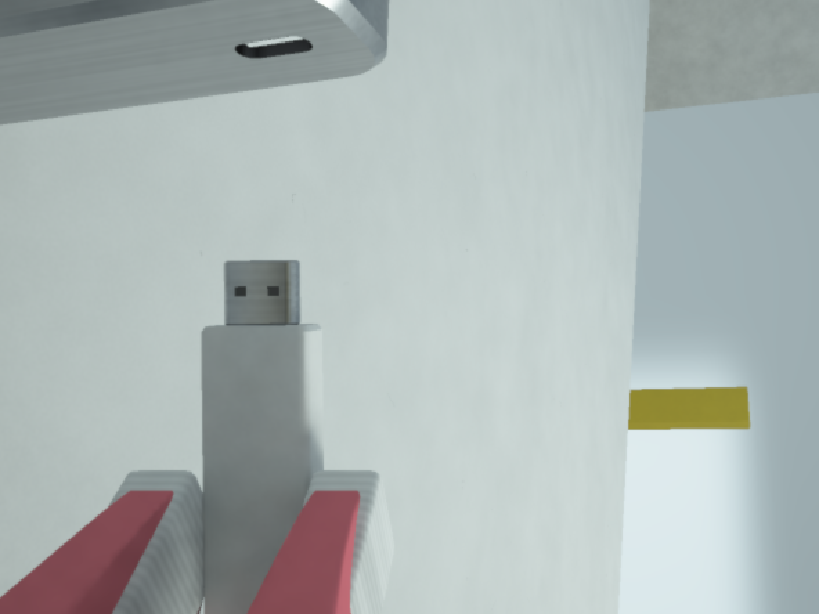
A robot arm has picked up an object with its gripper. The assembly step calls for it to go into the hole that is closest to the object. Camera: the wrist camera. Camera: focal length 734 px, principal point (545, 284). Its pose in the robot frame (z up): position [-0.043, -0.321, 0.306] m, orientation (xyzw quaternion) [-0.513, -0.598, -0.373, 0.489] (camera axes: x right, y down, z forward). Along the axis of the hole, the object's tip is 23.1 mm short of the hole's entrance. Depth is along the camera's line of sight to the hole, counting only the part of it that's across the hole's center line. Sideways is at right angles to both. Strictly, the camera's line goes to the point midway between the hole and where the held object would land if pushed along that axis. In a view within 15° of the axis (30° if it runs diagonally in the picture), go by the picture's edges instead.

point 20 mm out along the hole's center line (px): (259, 222)

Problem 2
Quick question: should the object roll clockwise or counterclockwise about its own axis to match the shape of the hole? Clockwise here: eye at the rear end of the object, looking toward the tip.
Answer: counterclockwise

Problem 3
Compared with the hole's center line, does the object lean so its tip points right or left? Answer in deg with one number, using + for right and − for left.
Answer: -5

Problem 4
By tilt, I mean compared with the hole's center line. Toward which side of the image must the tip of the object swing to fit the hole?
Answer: Right

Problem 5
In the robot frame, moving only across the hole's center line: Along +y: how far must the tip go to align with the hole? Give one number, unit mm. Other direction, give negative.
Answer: -3.4
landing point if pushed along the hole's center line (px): (276, 65)

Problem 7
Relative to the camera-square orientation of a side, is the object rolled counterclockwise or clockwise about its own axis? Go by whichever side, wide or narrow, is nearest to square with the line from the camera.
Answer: counterclockwise
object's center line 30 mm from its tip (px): (264, 537)

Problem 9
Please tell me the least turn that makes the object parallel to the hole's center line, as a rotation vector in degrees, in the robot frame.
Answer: [0, -2, -11]
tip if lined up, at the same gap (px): (257, 251)
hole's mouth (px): (273, 48)

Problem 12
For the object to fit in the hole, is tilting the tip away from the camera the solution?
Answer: Yes

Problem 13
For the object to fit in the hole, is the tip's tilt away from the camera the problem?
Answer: No
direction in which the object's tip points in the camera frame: [-0.01, -1.00, 0.00]
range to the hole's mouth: 9.0 cm

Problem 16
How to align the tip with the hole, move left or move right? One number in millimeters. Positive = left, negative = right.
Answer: 0.5
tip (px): (261, 260)

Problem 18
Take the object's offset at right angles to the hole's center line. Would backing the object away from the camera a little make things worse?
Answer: Yes

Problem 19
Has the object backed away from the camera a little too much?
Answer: Yes

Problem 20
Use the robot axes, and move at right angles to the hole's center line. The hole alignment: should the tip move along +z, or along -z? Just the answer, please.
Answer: +z

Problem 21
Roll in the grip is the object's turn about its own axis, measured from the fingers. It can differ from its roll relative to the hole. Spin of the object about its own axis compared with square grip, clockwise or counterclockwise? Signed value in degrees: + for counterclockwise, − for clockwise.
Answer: 4
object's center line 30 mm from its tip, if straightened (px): (239, 551)
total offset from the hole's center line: 3.9 mm
